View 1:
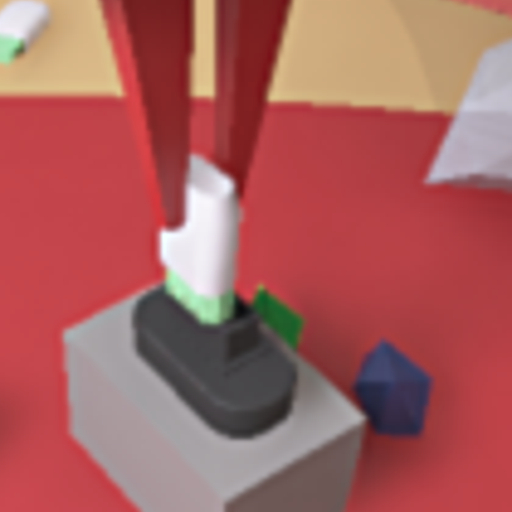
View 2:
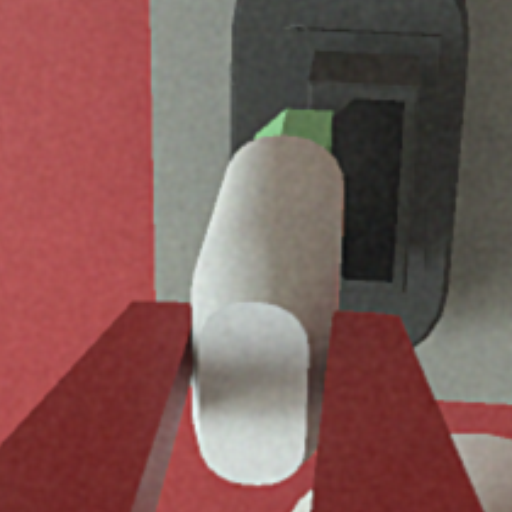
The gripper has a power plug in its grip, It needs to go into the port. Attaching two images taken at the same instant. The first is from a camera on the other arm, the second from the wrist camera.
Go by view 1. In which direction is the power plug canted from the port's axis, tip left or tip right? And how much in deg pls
0.6° left

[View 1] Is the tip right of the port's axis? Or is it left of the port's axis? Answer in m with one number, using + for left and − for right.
0.0049

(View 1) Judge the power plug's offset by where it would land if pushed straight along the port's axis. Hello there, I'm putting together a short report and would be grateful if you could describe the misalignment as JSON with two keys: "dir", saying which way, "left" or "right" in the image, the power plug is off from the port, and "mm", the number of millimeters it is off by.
{"dir": "left", "mm": 4.9}

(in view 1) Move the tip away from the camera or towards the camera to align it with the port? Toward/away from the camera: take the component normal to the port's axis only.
away

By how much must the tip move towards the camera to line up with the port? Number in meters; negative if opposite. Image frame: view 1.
-0.0040

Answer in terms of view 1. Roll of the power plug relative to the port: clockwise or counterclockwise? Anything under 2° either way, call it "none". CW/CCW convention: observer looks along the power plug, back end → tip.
none

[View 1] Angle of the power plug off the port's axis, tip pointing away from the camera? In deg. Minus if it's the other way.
0.9
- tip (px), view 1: (196, 299)
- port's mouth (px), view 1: (216, 297)
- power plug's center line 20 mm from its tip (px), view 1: (199, 238)
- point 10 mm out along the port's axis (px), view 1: (218, 267)
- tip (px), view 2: (292, 198)
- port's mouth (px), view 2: (358, 192)
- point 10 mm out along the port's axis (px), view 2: (355, 231)
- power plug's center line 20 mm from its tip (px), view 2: (274, 288)
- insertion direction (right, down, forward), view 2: [0.06, -0.46, 0.89]
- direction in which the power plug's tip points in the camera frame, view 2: [0.06, -0.48, 0.88]
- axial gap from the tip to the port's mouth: 0.0028 m
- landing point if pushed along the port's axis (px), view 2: (294, 188)
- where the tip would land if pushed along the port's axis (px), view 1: (195, 308)
